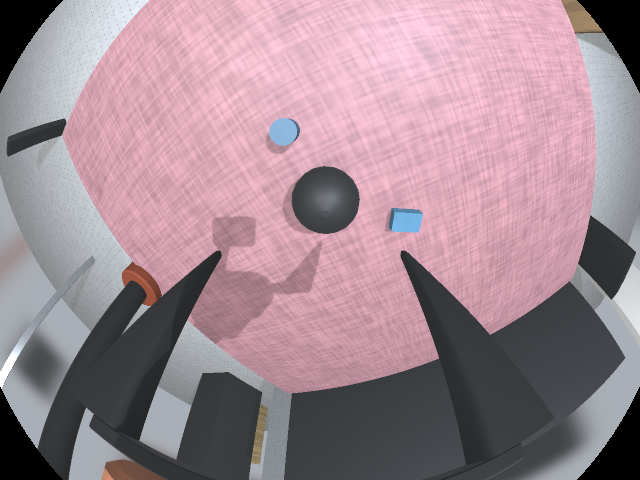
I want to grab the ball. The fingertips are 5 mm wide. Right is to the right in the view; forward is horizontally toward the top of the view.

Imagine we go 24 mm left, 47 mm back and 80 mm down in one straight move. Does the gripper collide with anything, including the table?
No
